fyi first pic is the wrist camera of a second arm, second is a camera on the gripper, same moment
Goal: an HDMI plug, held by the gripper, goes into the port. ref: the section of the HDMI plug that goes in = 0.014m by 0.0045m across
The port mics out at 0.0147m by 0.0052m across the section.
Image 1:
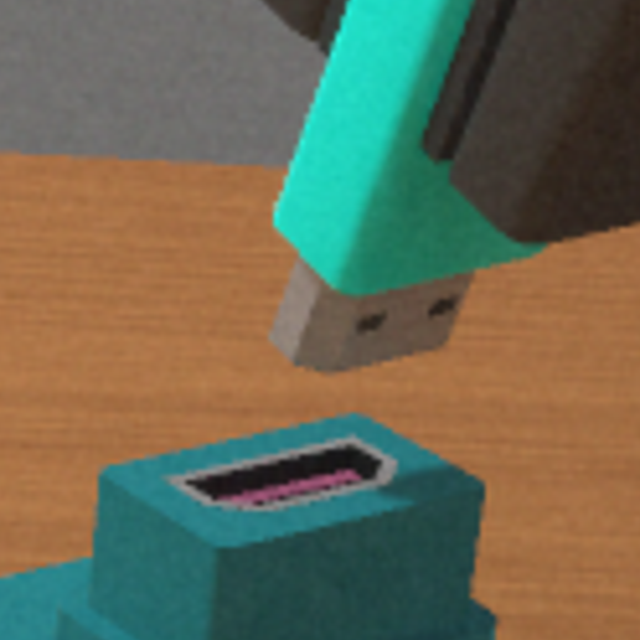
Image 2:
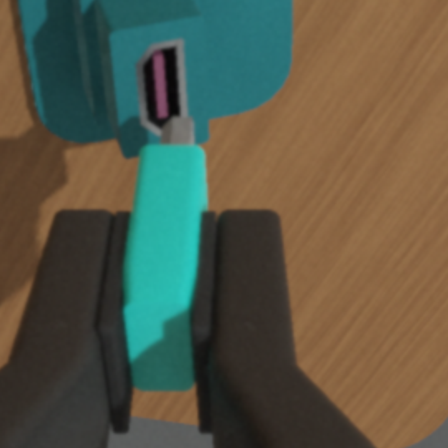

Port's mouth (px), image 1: (293,477)
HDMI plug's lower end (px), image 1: (368,342)
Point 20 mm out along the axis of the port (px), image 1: (325,199)
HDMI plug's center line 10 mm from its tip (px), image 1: (412,226)
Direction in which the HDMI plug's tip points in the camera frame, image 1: [-0.18, 0.77, 0.61]
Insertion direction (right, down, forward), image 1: [-0.04, 0.93, 0.36]
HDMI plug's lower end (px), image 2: (179,154)
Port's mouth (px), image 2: (162,90)
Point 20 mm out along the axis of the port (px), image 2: (199,174)
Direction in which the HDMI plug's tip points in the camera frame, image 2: [0.00, -0.67, 0.74]
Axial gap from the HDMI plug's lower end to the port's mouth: 9.0 mm
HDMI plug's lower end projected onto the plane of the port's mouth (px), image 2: (163,118)
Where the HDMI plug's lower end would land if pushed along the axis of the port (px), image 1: (353,464)
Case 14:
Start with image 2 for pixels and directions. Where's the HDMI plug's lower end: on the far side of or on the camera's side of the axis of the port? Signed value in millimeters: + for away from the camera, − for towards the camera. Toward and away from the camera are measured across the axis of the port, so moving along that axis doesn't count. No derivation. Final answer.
5.0
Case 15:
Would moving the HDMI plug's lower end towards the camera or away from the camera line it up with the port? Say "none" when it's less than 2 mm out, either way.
Towards
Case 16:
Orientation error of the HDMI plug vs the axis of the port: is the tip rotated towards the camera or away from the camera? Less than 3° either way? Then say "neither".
Away
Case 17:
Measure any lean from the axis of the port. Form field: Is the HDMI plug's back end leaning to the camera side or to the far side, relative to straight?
The back end leans 6.8° to the camera side.
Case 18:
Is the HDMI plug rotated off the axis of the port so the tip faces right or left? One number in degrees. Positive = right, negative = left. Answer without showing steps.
17.4
